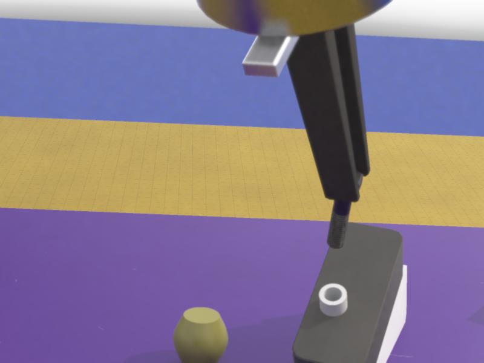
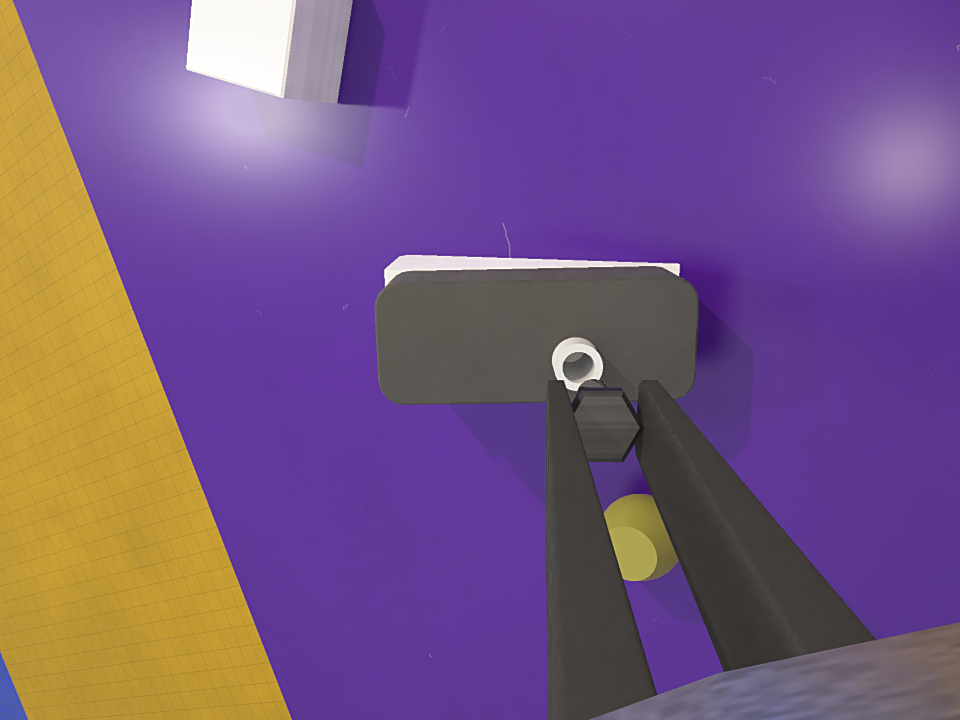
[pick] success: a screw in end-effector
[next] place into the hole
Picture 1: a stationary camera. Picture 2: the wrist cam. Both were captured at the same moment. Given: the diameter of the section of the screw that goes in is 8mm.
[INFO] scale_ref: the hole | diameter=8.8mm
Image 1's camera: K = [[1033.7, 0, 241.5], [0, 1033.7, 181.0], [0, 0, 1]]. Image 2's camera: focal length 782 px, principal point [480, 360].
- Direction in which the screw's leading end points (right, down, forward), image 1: [-0.07, 0.74, 0.67]
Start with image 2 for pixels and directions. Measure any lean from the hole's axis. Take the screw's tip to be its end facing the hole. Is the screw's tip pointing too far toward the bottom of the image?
Yes
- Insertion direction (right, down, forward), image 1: [0.10, 0.71, 0.69]
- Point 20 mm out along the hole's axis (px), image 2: [587, 387]
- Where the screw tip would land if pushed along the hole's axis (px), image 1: [338, 294]
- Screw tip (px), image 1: [335, 242]
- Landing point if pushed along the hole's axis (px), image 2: [576, 358]
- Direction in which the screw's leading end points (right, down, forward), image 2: [0.11, -0.09, 0.99]
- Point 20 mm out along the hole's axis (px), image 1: [331, 266]
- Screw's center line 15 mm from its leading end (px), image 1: [339, 219]
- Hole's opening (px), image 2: [578, 367]
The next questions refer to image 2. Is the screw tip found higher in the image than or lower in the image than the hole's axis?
Higher
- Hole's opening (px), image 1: [332, 294]
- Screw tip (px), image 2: [593, 395]
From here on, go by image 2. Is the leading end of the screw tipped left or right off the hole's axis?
Right
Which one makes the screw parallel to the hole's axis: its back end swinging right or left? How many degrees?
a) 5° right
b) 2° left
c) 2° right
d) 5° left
a
